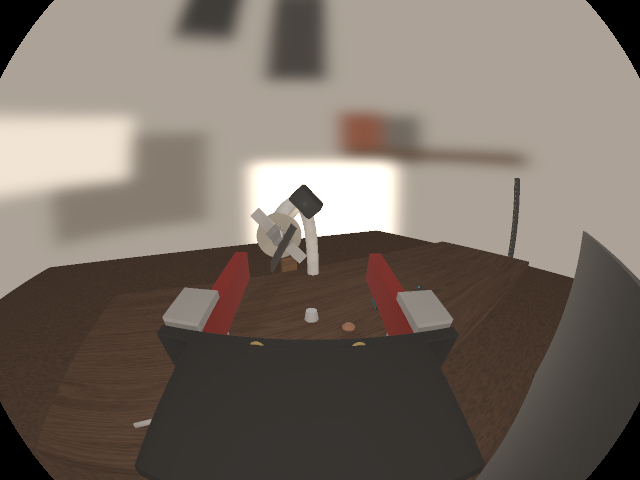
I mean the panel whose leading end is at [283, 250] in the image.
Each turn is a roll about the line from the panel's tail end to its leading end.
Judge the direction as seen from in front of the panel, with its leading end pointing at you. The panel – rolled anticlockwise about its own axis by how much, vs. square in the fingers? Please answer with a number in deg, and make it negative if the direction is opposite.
17
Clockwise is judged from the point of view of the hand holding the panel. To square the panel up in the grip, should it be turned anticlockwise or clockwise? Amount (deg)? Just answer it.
Anticlockwise, 17°
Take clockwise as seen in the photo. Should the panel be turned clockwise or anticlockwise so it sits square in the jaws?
Clockwise
